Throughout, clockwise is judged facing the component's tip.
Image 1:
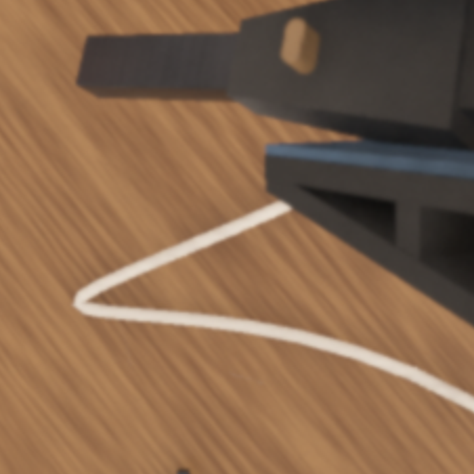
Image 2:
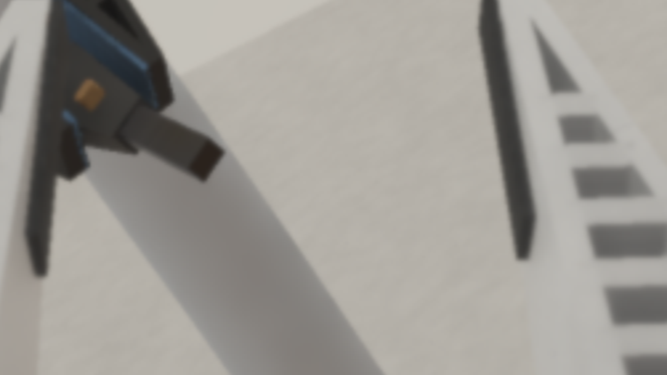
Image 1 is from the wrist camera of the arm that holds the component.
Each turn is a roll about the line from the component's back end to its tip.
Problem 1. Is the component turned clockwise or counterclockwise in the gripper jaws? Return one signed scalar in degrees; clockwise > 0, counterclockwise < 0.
-20
